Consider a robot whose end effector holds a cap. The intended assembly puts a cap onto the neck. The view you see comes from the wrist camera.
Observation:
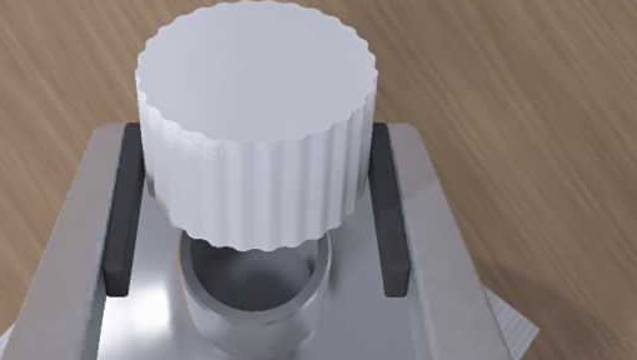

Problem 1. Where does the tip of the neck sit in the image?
x=253, y=248

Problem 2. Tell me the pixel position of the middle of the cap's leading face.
x=256, y=168

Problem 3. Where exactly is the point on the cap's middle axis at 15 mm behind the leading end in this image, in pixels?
x=256, y=67

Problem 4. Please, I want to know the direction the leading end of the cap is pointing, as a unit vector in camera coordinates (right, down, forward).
[0.00, 0.80, 0.60]

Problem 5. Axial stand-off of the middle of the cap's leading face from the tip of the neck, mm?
8.6 mm

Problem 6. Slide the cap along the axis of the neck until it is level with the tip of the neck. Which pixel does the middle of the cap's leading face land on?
x=257, y=196

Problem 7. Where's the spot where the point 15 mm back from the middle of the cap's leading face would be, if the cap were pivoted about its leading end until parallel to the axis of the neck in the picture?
x=254, y=108

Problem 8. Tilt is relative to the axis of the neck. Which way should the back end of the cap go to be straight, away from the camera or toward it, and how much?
Toward the camera, 22 degrees.

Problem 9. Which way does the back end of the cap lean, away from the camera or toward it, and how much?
Away from the camera, 22 degrees.

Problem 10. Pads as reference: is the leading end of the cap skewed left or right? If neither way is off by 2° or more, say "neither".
neither

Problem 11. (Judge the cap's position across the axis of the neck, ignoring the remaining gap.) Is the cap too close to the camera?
No.

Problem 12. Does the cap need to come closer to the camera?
Yes.

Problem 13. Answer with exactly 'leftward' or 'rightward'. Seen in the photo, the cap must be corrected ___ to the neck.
leftward

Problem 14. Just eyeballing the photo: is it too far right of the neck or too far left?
It's too far right.
